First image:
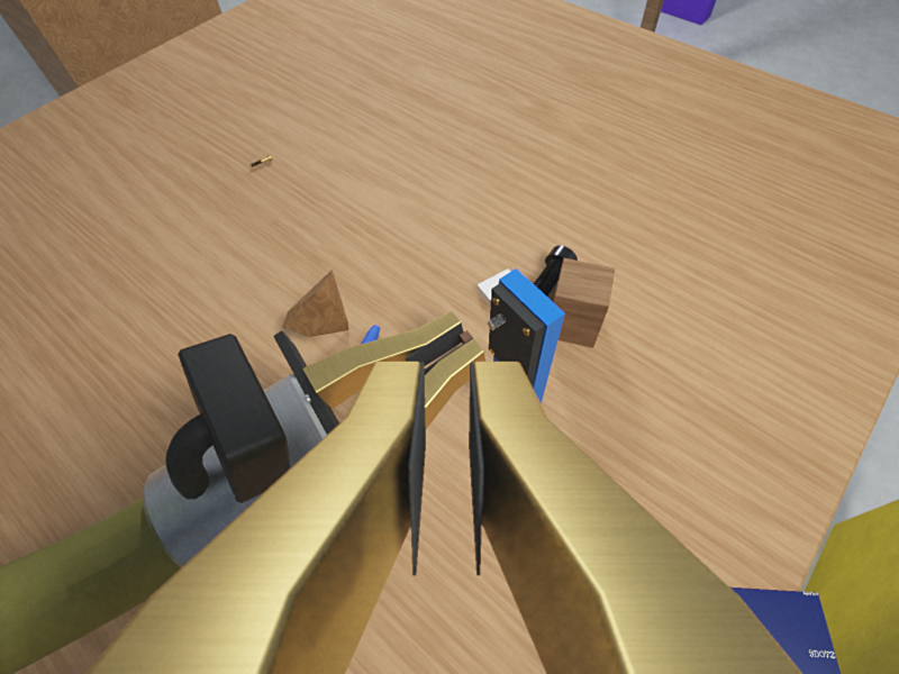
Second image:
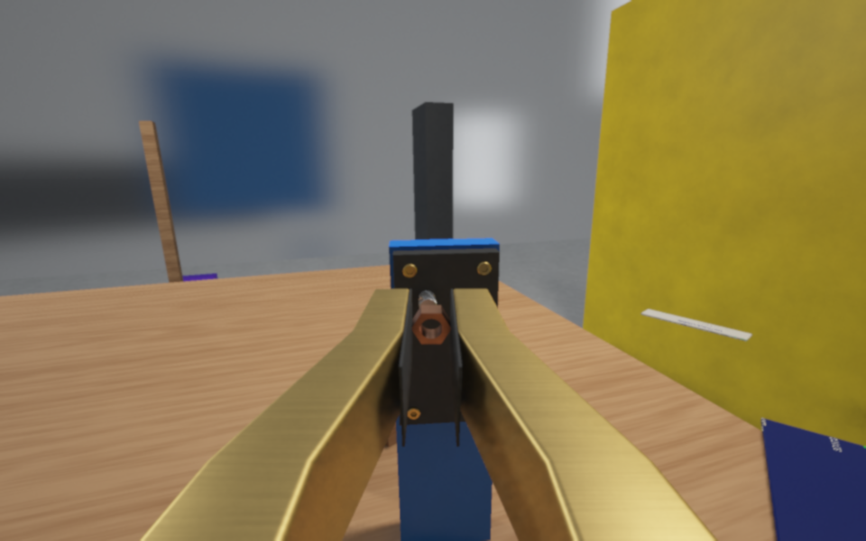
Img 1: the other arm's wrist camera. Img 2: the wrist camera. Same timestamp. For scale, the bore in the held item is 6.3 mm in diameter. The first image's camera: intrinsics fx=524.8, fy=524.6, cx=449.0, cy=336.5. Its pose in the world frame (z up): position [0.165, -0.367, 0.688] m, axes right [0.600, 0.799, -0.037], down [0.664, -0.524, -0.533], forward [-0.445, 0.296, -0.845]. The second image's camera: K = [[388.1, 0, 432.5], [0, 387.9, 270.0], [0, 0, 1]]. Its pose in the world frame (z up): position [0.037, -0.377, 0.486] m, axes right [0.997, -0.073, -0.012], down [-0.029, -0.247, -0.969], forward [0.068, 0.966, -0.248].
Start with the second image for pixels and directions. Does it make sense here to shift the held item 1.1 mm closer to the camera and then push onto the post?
No. That move goes the wrong way. Swing the held item's back end 5° right and 7° closer to the camera, pivoting on its leading end. Shift the held item 1.1 mm farther from the camera. Then push it straight on.
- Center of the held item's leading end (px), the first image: (470, 337)
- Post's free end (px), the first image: (490, 325)
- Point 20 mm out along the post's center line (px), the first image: (461, 344)
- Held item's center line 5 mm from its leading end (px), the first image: (463, 342)
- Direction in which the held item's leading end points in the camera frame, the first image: [0.83, -0.54, 0.15]
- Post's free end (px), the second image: (428, 307)
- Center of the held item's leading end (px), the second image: (431, 319)
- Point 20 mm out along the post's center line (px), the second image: (432, 332)
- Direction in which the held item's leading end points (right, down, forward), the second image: [0.00, -0.37, 0.93]
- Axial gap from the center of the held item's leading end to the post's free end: 13.8 mm
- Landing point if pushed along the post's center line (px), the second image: (428, 304)
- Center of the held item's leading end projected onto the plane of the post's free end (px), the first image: (490, 324)
